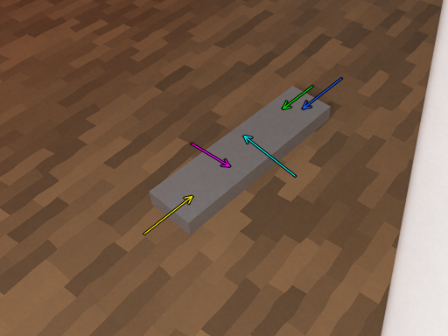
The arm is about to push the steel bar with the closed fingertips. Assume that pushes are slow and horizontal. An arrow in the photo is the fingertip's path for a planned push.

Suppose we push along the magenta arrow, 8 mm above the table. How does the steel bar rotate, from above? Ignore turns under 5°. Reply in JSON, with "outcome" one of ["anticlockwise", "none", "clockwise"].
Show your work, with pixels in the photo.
The push goes from [191, 143] to [229, 166].
In the photo, it goes mostly right.
The center of mass is at [247, 151].
The push's line passes below the center of mass.
Pushing right, below the center of mass, turns it counterclockwise.
Answer: {"outcome": "anticlockwise"}
